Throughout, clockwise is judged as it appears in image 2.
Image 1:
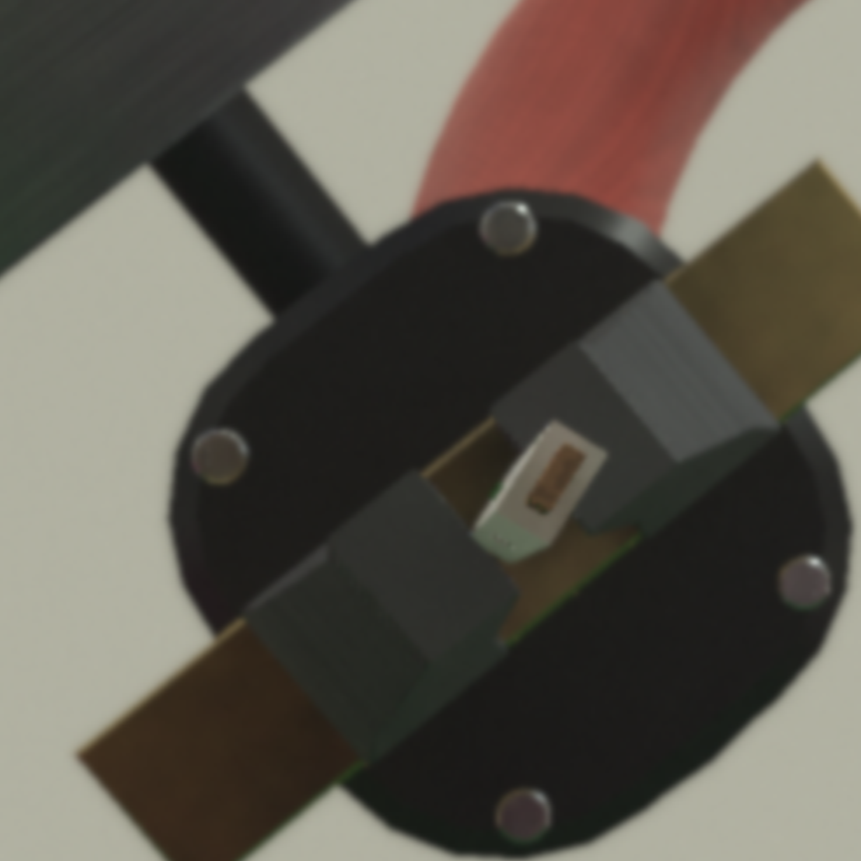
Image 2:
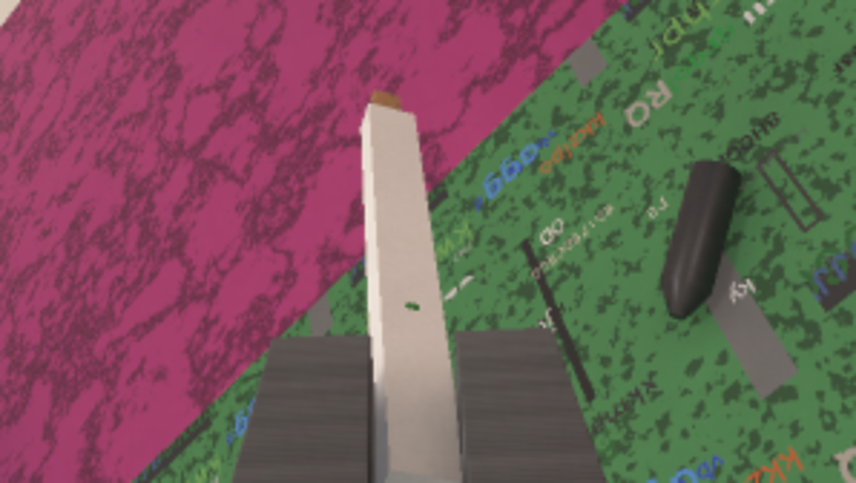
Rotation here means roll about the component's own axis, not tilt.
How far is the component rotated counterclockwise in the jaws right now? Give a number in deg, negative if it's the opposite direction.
-18
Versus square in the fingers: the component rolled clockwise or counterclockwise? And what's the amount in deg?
clockwise, 18°
